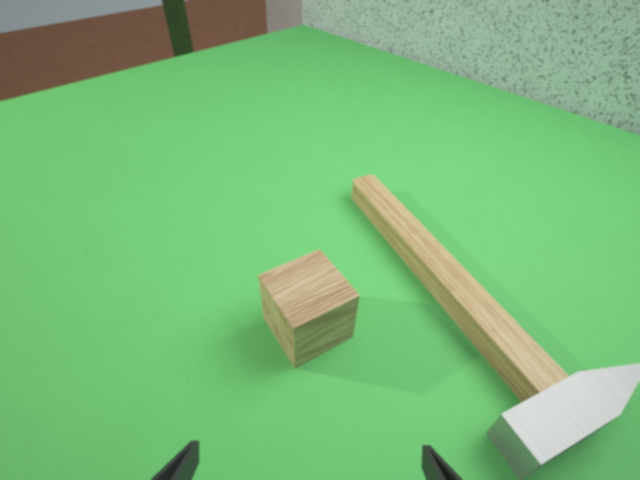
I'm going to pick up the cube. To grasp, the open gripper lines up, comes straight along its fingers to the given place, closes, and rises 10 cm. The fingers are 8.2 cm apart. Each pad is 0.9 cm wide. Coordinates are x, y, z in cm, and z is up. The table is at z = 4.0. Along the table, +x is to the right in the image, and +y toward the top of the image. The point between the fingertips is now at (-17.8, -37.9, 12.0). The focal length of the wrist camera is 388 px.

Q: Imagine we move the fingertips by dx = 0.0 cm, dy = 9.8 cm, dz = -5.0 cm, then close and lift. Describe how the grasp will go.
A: It slips out as the fingers close.

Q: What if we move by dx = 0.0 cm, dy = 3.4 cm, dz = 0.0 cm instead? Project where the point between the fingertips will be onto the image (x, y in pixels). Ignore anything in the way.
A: (312, 367)

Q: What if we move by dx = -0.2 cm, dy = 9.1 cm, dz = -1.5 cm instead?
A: (308, 287)

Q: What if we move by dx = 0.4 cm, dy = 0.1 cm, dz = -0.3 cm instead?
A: (321, 453)

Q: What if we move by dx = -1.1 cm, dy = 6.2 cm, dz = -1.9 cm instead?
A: (290, 335)

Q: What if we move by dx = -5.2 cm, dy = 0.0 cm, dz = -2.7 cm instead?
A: (185, 475)

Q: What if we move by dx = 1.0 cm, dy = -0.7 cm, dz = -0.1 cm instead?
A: (337, 475)

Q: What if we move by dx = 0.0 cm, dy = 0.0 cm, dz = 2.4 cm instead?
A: (311, 428)
